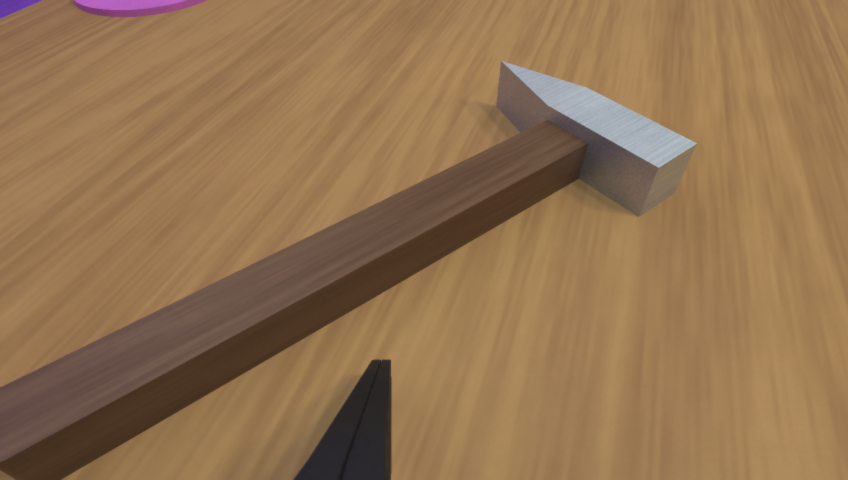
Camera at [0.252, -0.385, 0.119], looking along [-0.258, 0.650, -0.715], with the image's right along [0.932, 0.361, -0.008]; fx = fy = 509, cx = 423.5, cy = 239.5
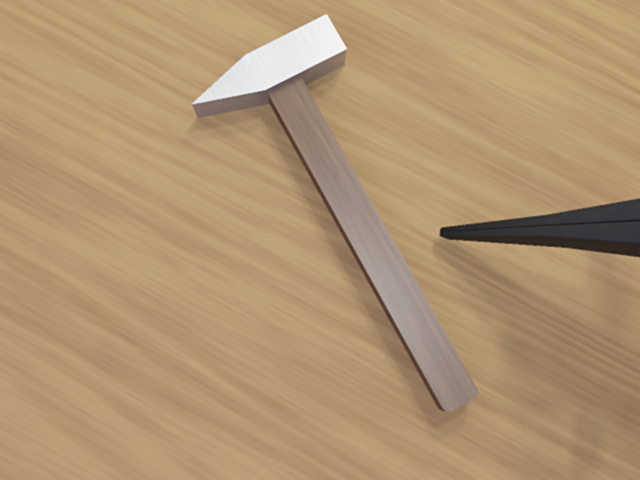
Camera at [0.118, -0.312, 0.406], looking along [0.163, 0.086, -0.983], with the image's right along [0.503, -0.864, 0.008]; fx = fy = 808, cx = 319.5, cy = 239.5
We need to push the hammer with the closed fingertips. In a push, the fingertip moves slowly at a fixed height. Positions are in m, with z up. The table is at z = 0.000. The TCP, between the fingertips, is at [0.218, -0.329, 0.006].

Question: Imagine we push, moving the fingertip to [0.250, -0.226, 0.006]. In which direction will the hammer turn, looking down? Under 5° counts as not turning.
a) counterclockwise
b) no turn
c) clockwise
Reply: b
